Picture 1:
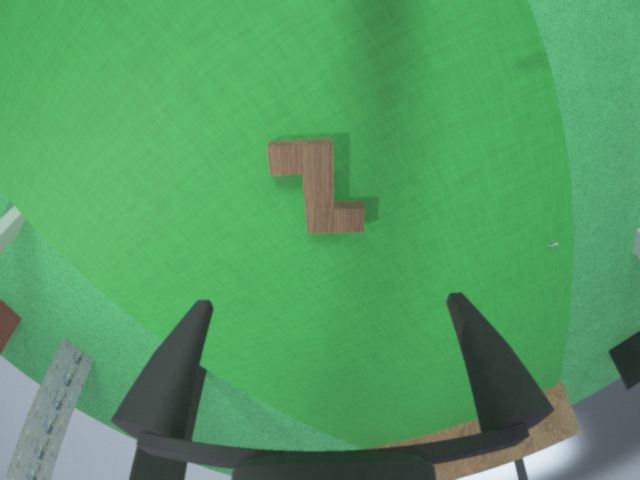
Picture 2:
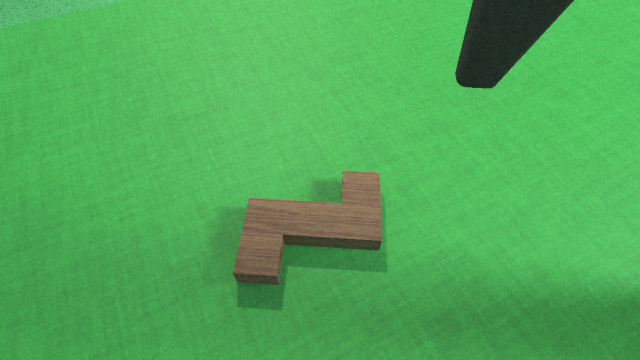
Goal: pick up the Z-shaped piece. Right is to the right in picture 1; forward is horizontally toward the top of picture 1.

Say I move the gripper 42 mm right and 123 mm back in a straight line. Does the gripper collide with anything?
No
